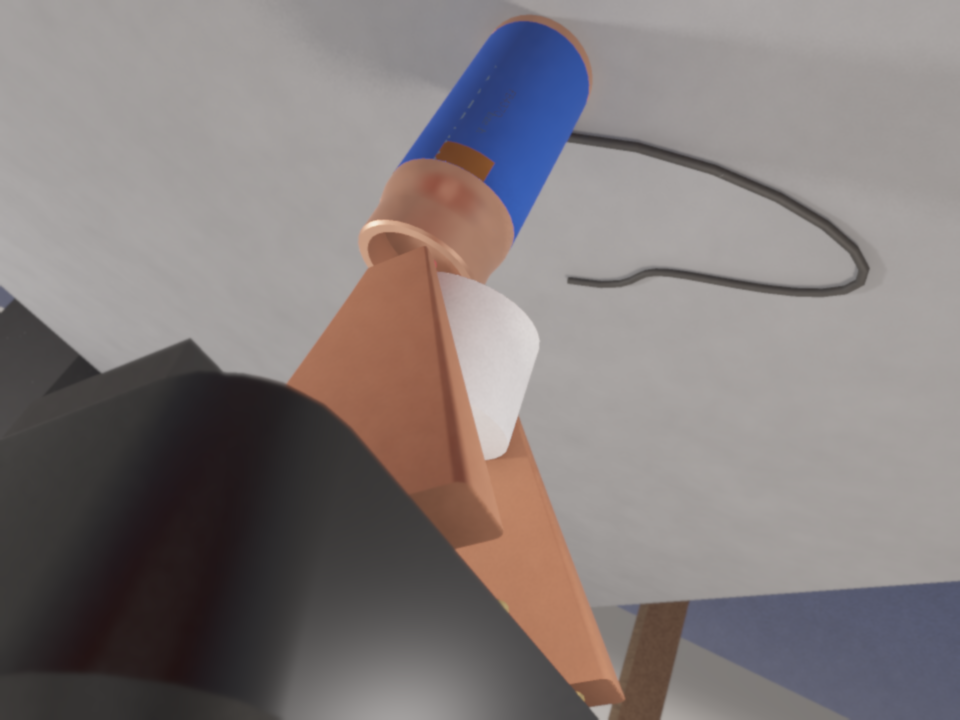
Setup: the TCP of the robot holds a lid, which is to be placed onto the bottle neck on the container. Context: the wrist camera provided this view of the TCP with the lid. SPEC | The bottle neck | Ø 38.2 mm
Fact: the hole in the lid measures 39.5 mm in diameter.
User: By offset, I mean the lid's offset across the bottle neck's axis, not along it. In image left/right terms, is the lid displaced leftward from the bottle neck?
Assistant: No
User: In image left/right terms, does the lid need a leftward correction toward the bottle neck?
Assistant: Yes
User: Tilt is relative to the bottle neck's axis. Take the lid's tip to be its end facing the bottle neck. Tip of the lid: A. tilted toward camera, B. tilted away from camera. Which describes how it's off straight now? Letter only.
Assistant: B
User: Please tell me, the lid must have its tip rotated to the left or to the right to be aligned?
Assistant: To the right.
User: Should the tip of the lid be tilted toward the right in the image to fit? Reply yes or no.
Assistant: yes
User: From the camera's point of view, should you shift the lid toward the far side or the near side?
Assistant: The far side
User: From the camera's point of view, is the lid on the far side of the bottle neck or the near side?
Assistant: The near side
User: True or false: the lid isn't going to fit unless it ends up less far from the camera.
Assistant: False
